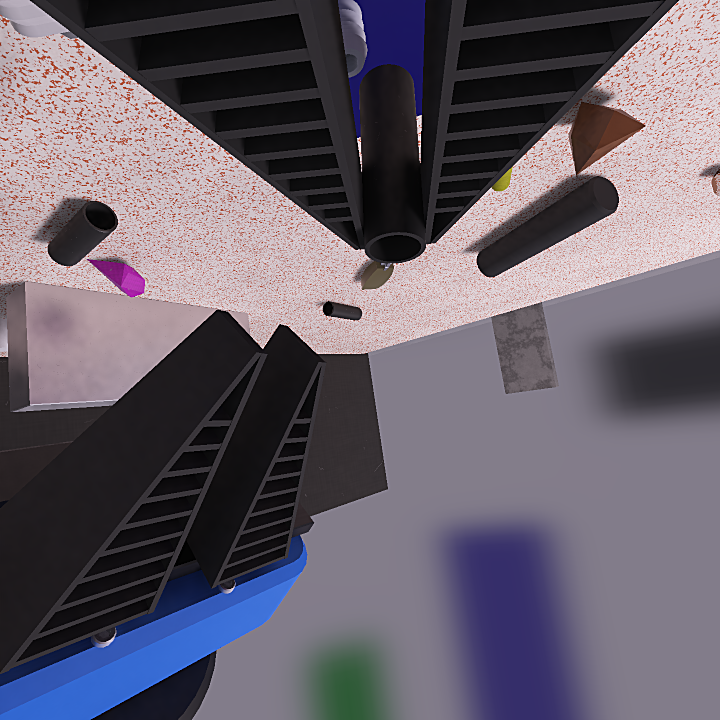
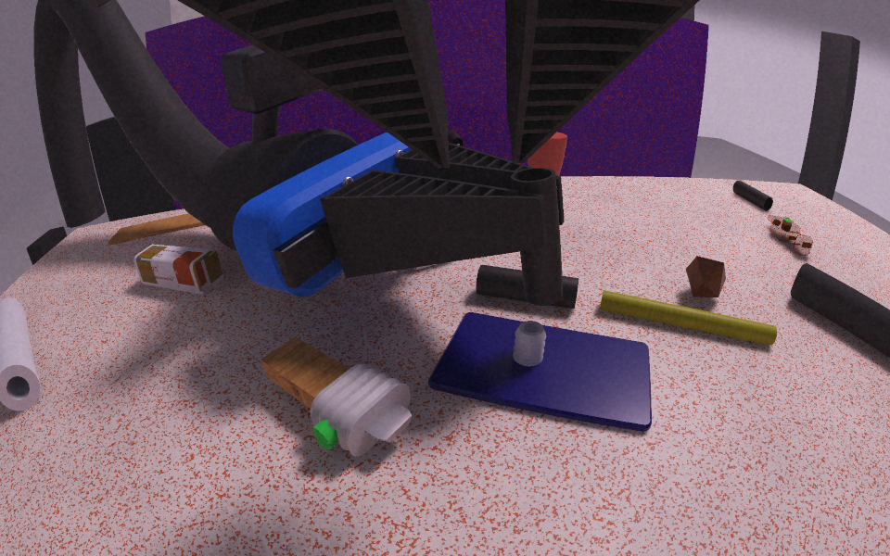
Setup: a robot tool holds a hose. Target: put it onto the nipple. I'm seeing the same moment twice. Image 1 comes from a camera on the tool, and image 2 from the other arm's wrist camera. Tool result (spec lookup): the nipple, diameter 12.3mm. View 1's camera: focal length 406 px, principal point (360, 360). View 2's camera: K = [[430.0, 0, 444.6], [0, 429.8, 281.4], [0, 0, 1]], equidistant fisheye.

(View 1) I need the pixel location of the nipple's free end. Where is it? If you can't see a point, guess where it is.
(347, 63)
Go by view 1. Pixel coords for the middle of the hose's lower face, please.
(386, 89)
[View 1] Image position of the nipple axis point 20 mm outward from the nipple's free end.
(357, 129)
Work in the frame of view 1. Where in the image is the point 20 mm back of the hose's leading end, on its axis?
(389, 150)
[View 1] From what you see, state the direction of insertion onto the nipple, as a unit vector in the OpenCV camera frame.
[-0.14, -0.98, 0.12]
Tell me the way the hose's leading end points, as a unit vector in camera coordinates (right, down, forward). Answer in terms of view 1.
[-0.03, -0.97, 0.25]
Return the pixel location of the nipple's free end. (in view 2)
(531, 327)
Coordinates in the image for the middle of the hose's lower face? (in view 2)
(543, 294)
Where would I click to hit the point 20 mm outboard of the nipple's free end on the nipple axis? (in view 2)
(536, 283)
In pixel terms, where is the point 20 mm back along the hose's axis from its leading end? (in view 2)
(540, 249)
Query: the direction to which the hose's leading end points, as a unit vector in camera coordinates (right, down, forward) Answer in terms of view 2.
[0.18, 0.84, 0.51]
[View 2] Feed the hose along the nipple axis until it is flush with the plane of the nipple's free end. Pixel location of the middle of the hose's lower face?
(541, 315)
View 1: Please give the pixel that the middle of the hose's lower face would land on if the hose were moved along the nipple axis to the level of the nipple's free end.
(381, 57)
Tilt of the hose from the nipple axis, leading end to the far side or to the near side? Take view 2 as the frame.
Far side
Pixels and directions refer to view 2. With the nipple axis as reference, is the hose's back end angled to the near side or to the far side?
Near side
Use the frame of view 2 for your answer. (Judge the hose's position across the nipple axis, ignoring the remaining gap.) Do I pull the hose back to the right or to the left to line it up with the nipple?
left
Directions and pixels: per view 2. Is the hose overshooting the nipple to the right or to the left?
right
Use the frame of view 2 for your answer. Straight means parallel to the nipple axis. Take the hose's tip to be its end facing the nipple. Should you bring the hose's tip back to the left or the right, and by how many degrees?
The left, 9°
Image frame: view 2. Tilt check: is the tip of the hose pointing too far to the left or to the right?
right
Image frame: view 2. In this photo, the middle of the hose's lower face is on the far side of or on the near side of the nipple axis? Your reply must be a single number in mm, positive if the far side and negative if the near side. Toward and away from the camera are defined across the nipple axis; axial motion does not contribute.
9
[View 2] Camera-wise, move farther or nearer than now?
Nearer
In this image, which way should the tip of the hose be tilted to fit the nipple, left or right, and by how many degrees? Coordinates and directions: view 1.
Left, 5 degrees
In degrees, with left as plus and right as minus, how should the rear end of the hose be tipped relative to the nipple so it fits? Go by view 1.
-5°
